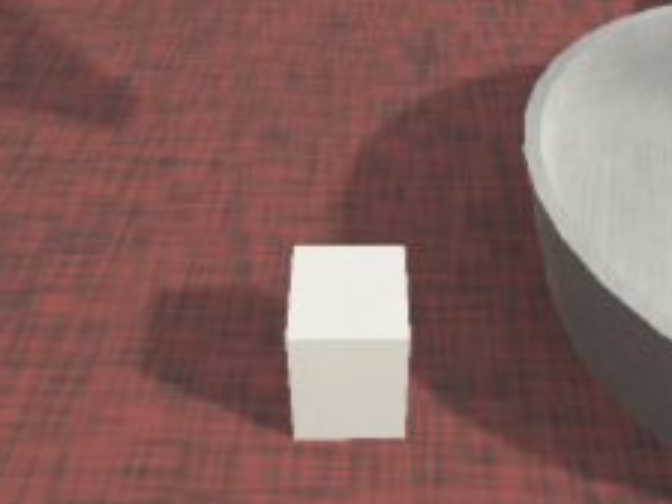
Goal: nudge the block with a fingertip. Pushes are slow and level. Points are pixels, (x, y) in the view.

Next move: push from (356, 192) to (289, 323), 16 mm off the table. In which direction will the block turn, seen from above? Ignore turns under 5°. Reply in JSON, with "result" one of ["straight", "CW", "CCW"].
{"result": "CCW"}
